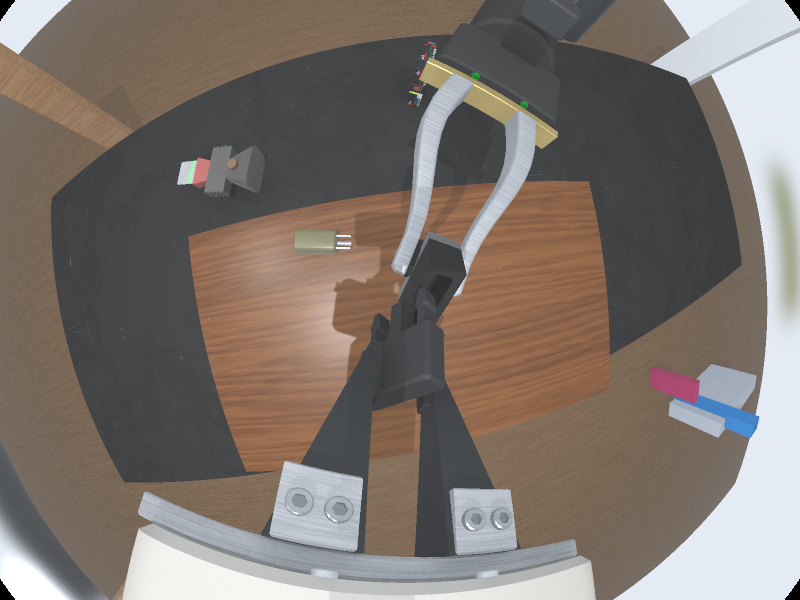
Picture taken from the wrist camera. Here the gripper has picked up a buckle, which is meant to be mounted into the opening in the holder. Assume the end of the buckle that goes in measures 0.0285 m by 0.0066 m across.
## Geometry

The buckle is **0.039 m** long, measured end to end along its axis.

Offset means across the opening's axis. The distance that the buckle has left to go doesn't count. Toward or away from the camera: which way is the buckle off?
Toward the camera

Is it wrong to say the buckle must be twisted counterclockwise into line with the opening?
No

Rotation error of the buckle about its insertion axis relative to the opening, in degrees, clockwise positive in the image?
+28

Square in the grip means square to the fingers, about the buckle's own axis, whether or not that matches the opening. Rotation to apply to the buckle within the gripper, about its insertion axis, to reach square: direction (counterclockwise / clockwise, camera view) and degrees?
counterclockwise, 28°

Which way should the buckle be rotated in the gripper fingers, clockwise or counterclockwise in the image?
Counterclockwise

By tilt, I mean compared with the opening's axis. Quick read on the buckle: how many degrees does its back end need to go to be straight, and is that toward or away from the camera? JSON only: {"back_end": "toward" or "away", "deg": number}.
{"back_end": "toward", "deg": 4}

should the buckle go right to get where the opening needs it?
yes

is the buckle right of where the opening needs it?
no
